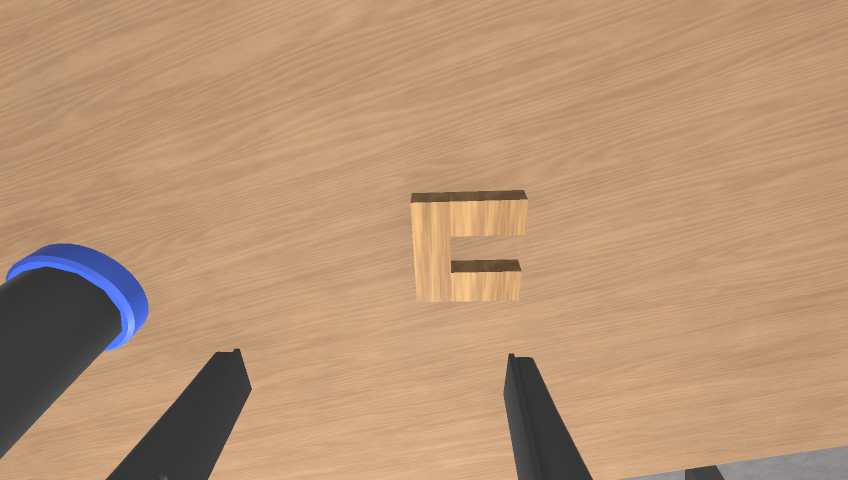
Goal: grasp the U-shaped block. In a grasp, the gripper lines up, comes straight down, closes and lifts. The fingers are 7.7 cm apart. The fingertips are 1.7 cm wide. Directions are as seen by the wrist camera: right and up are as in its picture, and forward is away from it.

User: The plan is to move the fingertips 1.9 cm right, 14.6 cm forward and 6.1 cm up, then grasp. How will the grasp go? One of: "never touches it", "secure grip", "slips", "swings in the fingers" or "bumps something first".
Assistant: bumps something first

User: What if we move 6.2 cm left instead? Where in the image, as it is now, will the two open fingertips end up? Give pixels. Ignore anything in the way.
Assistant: [38, 368] and [294, 373]

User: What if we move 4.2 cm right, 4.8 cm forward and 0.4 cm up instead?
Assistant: [397, 322] and [583, 325]

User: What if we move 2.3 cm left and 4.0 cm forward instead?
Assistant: [232, 337] and [426, 340]

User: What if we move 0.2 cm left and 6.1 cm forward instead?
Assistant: [301, 325] and [473, 328]

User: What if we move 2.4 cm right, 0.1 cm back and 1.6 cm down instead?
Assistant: [325, 423] and [588, 429]

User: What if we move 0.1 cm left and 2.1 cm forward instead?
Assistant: [271, 349] and [491, 353]

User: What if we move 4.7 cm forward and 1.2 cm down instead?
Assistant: [296, 360] and [482, 364]

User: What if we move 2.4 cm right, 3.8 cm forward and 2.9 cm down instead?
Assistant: [349, 412] and [547, 417]
